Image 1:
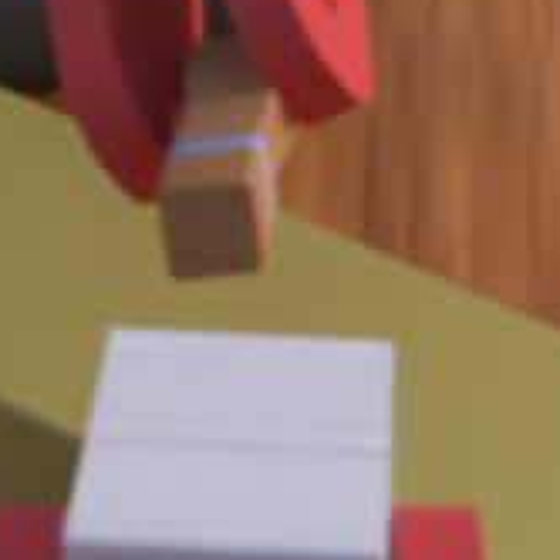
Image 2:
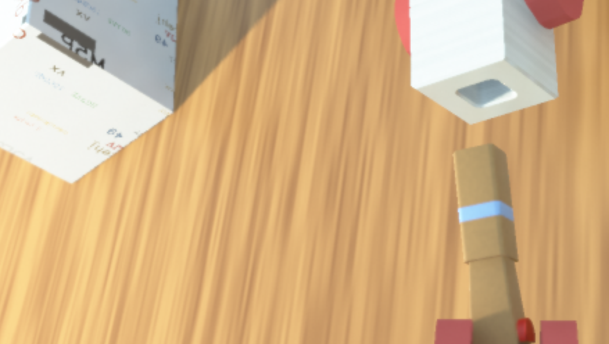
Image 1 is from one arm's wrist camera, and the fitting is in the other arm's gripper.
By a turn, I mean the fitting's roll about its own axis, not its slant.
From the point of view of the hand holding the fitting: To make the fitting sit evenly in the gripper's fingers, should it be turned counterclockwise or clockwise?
clockwise
